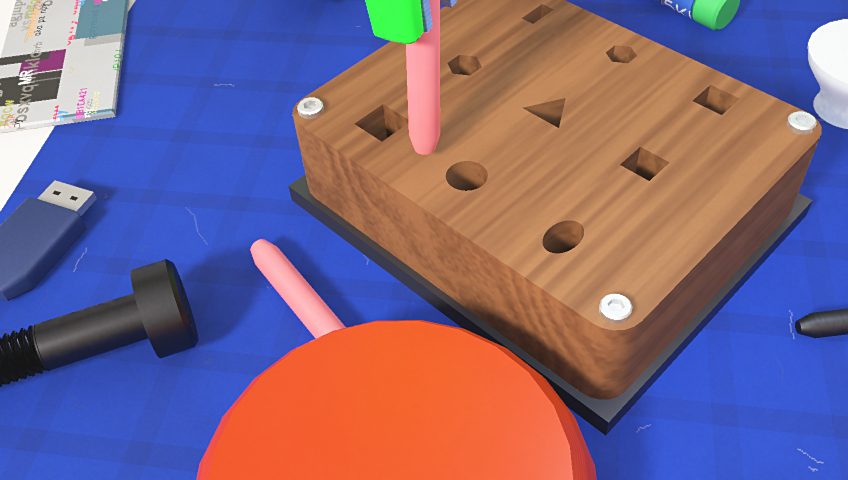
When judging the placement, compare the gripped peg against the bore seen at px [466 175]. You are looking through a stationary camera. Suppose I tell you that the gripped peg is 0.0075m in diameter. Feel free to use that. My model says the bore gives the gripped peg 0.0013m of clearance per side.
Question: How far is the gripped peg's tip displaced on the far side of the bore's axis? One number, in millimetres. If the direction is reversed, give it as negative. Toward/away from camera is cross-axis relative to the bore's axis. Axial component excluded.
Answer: 6.8
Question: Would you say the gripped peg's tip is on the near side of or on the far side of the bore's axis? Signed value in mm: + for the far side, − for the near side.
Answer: 6.8
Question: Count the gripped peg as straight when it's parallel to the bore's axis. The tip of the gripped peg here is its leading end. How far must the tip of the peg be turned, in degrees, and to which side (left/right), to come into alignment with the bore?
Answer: 2 degrees, right
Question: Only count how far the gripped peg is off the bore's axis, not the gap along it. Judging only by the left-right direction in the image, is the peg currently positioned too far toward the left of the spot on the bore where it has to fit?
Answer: Yes
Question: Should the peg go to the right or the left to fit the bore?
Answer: It should go to the right.
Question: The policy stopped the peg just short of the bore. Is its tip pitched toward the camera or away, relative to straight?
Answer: Its tip is pitched toward the camera.
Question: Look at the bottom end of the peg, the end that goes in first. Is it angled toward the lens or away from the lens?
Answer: toward
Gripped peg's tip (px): (424, 148)
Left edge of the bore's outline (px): (445, 176)
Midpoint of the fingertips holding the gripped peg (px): (422, 14)
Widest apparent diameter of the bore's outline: 42 px
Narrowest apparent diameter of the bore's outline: 30 px
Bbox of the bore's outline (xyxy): [445, 161, 487, 190]
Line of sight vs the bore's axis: 45°
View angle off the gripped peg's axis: 51°
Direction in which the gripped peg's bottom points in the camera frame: [0.01, 0.71, 0.70]
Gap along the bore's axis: 3.3 mm
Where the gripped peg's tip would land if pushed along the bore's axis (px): (425, 157)
